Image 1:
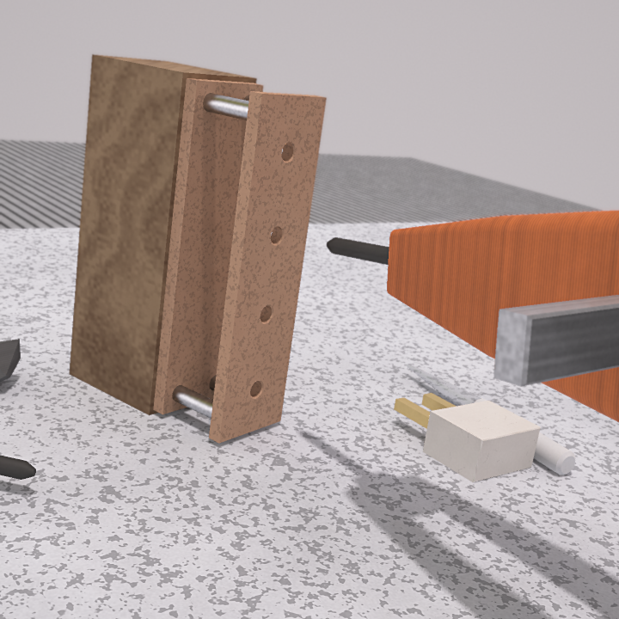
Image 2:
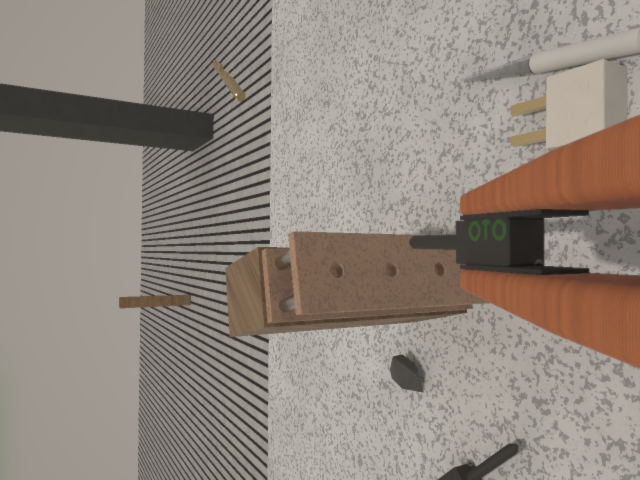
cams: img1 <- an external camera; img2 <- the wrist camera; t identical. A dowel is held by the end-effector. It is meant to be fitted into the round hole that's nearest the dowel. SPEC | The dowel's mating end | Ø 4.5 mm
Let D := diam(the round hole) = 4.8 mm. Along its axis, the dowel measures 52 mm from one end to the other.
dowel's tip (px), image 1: (328, 244)
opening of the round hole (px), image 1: (277, 235)
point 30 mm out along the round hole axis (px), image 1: (367, 263)
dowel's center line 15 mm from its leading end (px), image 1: (365, 251)
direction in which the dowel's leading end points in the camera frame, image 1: [-0.61, -0.17, 0.78]
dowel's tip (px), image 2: (411, 242)
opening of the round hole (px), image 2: (392, 269)
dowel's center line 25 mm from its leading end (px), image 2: (457, 242)
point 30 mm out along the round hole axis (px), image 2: (451, 249)
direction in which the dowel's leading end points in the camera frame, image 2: [-0.36, 0.01, 0.93]
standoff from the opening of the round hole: 12.4 mm
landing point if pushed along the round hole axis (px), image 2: (389, 251)
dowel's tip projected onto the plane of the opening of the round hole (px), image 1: (293, 233)
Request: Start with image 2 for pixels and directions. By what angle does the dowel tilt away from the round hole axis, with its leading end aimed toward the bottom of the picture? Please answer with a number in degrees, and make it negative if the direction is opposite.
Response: -11
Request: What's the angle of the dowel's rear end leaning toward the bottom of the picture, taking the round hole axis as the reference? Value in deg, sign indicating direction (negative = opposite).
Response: 11
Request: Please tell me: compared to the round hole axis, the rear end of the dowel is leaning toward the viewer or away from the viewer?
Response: toward
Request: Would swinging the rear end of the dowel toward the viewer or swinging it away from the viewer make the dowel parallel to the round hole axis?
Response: away
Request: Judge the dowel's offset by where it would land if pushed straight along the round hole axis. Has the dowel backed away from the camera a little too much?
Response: Yes
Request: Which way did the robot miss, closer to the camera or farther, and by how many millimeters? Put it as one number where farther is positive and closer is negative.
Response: +1.8 mm
